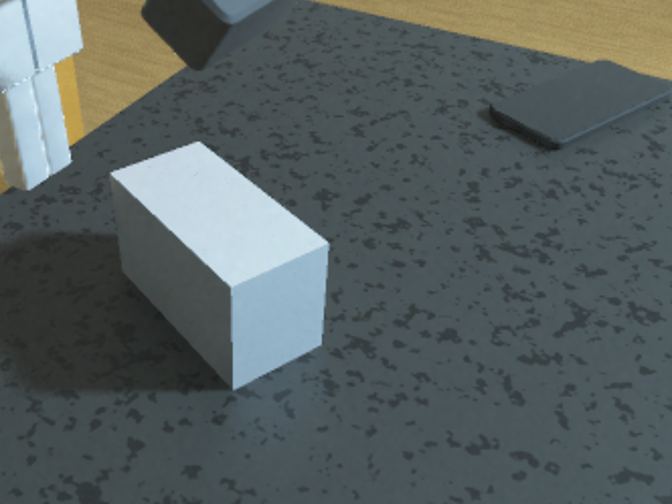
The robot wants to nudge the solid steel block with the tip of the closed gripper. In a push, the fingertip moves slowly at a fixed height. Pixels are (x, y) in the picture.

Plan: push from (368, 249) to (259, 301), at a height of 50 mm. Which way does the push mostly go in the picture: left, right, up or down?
left

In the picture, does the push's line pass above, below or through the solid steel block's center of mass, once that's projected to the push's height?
Below it

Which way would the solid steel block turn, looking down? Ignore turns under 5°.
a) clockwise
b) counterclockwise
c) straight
a
